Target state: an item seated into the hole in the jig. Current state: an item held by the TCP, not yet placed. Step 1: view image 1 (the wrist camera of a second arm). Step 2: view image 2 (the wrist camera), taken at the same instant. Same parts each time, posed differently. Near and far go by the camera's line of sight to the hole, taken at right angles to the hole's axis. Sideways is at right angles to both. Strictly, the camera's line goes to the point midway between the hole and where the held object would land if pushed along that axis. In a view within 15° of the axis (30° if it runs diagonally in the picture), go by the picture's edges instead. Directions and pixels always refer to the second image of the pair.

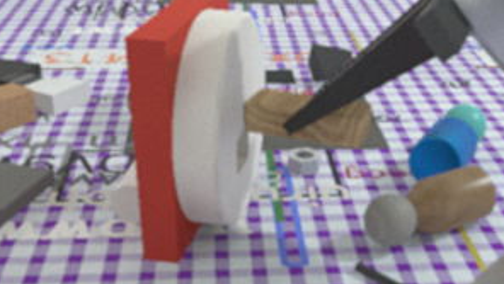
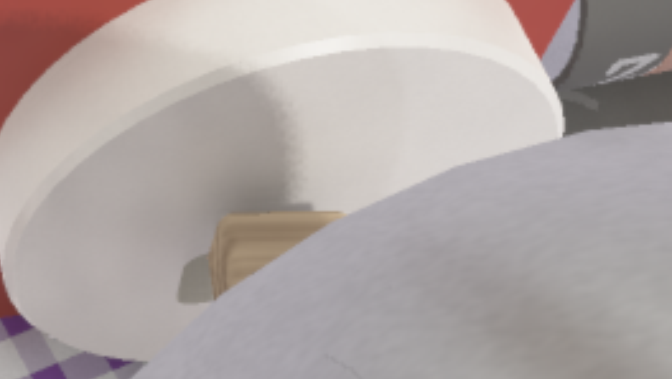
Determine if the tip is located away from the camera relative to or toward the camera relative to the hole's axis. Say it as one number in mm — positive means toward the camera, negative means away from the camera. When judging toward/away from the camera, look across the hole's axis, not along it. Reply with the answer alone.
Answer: 14.2

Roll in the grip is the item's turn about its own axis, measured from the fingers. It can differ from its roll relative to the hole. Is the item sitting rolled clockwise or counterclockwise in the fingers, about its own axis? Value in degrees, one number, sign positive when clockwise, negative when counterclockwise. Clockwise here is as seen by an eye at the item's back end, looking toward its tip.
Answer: 0

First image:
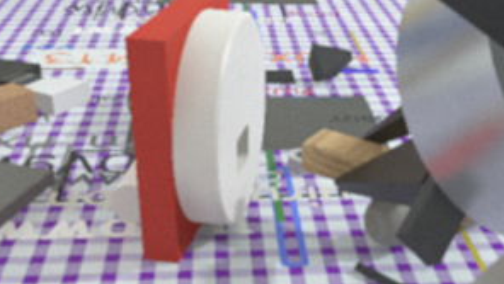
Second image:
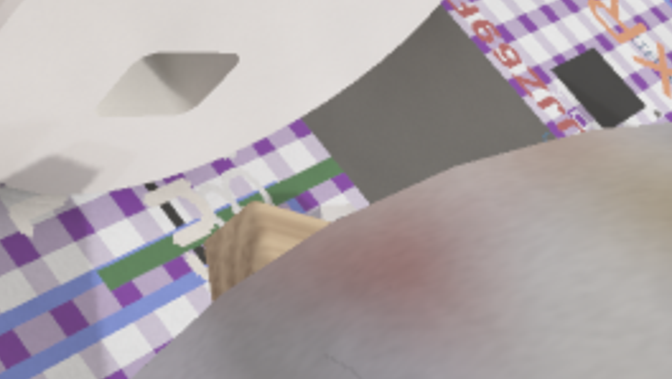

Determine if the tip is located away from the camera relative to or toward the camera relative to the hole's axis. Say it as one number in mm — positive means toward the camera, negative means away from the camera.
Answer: -4.0

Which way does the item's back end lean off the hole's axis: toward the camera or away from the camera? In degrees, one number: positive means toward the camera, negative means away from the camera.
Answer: 15

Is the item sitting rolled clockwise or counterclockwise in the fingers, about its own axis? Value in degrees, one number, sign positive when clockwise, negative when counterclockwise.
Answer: 26

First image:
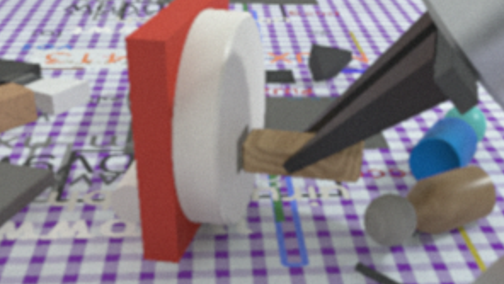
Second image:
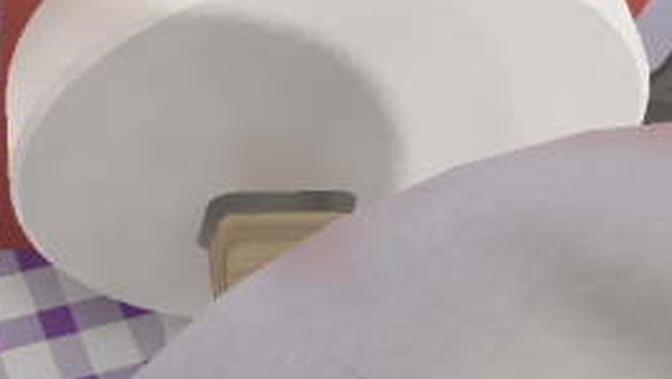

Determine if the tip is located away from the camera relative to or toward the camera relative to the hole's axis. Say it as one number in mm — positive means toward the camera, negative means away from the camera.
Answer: 0.0

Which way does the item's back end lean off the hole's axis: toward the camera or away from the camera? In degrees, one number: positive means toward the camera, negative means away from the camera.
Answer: 0

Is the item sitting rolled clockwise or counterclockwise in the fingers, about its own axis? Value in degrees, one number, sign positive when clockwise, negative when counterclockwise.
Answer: 0

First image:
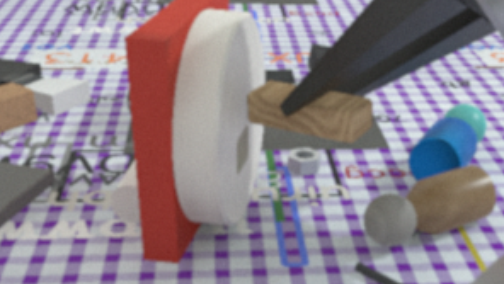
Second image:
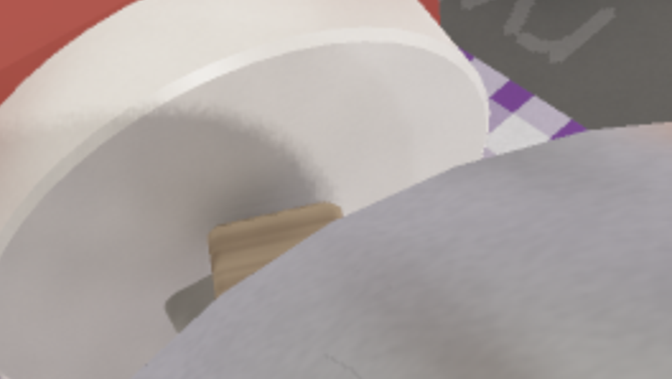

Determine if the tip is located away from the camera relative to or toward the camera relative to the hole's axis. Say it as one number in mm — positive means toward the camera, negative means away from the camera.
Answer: 15.0

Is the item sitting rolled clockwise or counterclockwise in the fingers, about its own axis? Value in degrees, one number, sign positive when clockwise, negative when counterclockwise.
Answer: -22

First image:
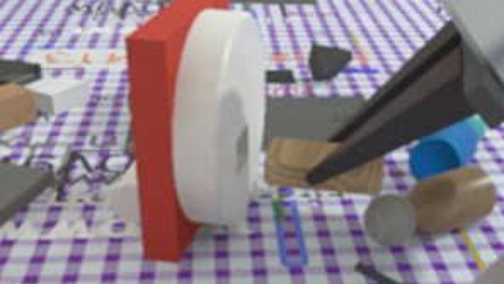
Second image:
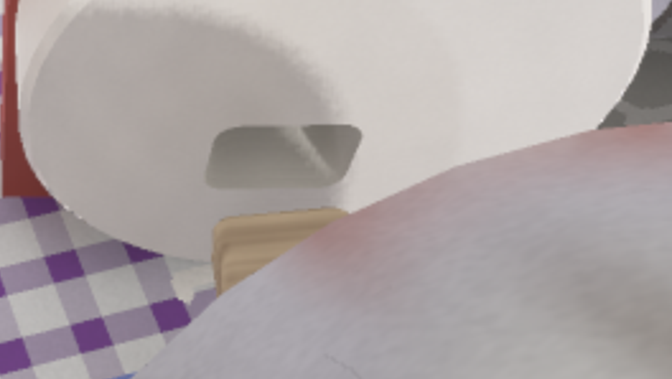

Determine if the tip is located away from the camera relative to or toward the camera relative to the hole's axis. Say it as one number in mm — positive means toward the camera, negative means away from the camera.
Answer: -2.5

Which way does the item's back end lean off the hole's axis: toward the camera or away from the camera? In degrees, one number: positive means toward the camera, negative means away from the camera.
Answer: 0

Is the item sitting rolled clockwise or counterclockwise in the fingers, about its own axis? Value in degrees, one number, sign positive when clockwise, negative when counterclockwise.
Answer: -8
